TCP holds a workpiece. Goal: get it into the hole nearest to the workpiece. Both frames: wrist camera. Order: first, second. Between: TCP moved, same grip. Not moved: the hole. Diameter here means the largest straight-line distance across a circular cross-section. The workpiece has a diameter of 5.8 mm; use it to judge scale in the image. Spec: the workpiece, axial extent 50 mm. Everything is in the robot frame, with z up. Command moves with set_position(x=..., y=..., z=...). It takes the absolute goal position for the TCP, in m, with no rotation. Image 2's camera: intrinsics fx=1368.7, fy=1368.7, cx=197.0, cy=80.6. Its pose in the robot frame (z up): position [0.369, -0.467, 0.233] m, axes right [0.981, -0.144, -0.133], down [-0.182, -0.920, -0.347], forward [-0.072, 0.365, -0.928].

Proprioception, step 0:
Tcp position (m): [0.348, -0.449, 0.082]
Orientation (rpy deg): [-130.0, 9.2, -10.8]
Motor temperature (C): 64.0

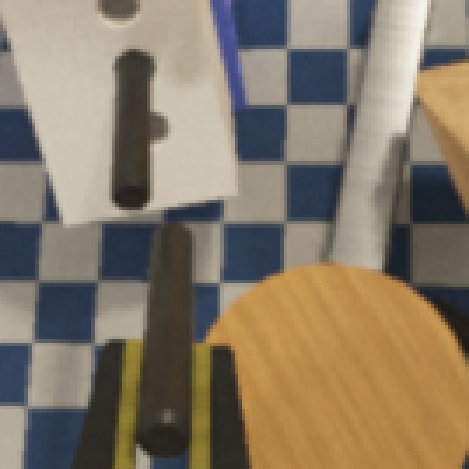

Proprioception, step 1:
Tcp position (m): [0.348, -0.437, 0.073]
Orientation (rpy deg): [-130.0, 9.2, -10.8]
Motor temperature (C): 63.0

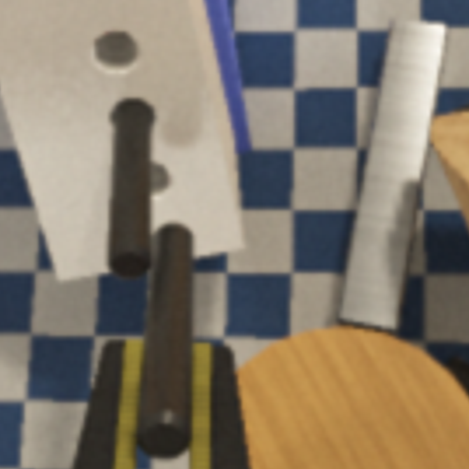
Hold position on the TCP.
set_position(x=0.348, y=-0.437, z=0.073)
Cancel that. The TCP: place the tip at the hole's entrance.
set_position(x=0.344, y=-0.423, z=0.056)
